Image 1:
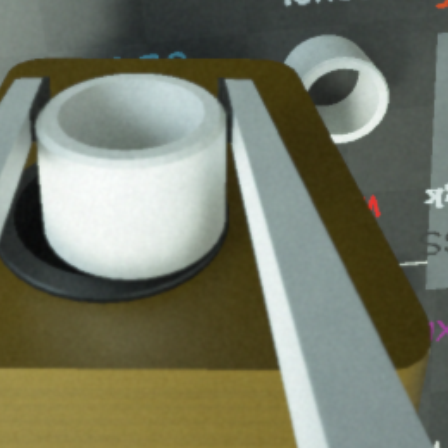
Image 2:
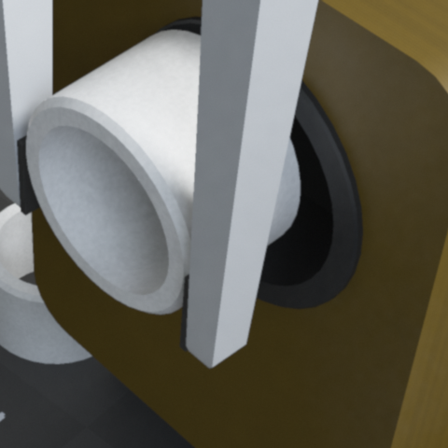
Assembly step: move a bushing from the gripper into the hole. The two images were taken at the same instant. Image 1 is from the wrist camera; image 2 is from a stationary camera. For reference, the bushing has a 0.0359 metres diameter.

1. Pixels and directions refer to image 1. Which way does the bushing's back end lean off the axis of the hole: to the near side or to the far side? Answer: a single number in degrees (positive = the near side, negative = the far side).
-1

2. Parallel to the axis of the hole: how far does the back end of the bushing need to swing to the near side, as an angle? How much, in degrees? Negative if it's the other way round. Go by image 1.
+1
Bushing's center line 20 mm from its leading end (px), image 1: (131, 123)

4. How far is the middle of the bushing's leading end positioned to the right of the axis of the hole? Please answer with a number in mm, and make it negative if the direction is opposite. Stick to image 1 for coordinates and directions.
+4.7

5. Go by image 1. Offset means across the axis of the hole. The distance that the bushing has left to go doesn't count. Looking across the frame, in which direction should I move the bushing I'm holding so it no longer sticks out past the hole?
To the left.

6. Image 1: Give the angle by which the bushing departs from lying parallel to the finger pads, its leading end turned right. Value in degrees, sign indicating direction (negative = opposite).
+2
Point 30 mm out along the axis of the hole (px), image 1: (109, 72)
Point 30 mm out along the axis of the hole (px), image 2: (86, 263)
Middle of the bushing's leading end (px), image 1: (135, 212)
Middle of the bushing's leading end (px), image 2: (211, 139)
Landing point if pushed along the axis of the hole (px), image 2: (215, 137)
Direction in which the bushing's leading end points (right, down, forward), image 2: [0.74, -0.53, 0.42]

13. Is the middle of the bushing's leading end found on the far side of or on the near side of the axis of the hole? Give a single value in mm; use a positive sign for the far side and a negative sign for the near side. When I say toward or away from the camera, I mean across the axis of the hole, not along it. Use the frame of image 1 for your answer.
-3.7

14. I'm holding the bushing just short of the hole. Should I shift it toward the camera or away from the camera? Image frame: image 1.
I should shift it away from the camera.
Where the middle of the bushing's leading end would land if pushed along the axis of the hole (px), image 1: (135, 215)
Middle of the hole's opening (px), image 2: (236, 171)
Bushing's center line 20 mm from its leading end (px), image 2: (115, 203)

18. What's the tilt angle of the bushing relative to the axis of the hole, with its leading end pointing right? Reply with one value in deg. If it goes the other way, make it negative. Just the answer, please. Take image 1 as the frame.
+2

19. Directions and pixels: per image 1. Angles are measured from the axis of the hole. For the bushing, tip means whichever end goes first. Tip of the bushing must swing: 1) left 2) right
1
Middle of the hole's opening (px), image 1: (111, 204)
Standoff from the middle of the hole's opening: 0.8 mm

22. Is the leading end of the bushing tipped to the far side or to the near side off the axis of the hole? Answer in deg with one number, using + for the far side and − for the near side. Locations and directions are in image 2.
0

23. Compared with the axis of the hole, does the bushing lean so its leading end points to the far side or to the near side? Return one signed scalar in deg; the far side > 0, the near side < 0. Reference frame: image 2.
0
